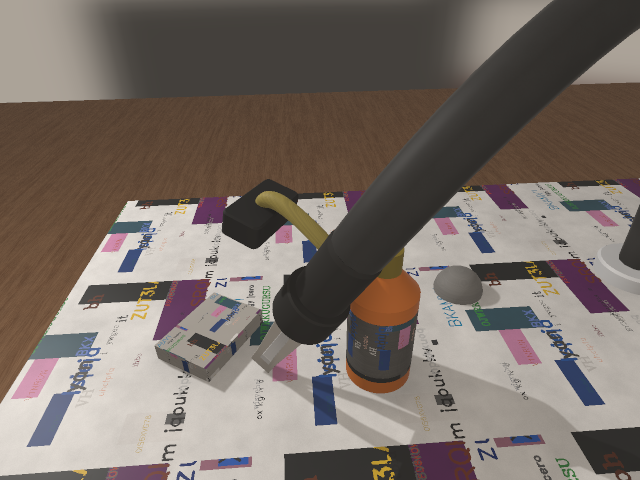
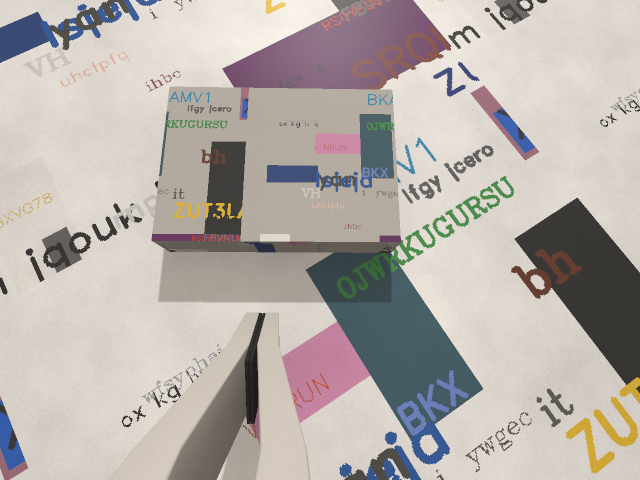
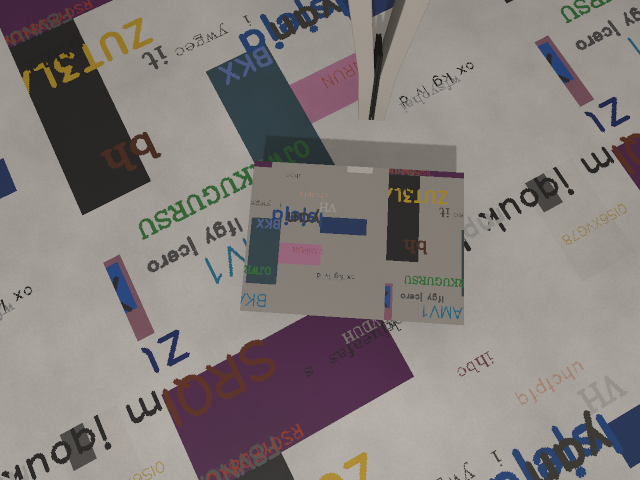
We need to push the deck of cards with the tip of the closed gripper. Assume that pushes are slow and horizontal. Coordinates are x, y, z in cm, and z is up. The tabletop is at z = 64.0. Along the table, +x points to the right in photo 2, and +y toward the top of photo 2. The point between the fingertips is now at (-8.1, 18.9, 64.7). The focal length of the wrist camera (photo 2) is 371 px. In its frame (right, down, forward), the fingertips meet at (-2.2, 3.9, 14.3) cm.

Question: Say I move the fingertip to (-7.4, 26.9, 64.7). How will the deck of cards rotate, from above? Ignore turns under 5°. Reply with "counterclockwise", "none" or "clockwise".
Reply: none
